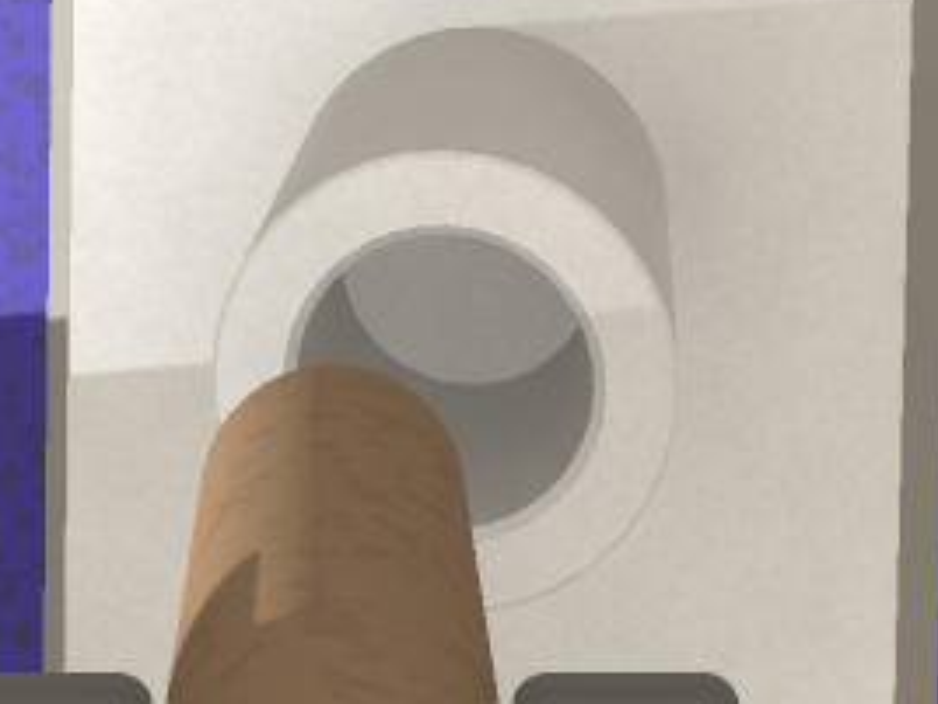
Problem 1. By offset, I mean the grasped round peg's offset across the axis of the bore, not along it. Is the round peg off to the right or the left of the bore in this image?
The left

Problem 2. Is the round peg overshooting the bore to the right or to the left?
left

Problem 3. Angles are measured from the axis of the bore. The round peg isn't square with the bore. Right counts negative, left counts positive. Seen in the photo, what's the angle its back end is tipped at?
-5°

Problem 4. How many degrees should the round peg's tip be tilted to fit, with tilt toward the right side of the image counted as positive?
5°

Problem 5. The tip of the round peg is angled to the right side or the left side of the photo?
It is angled to the left side.

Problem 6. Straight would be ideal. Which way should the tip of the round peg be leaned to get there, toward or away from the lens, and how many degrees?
Toward the lens, 4°

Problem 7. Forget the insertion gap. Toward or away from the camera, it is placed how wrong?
Too far away from the camera

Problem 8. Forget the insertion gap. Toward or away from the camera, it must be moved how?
Toward the camera
